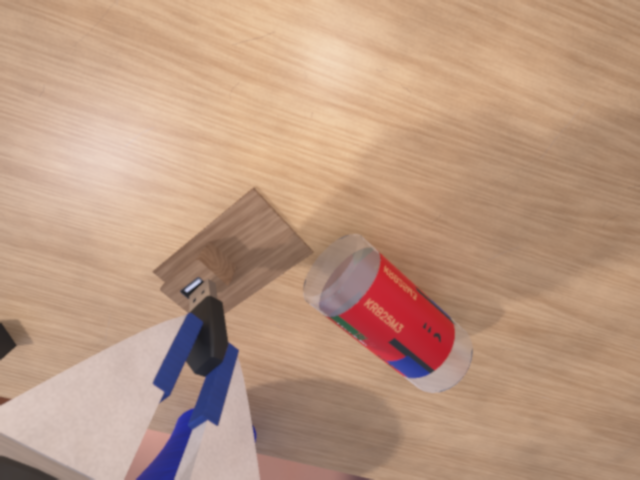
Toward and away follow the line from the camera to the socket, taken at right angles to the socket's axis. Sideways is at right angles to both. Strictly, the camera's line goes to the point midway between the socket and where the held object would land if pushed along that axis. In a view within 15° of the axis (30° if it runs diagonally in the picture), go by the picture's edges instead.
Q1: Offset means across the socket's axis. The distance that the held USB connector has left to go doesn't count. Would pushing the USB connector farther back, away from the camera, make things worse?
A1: No
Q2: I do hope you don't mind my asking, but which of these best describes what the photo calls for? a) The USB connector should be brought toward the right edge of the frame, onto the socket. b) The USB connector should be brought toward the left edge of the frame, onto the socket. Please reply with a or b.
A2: b
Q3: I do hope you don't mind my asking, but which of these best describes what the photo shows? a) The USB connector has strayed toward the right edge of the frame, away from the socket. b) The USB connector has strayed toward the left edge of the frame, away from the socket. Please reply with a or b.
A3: a
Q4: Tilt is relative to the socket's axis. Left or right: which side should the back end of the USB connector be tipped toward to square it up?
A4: Left
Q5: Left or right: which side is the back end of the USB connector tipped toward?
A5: Right
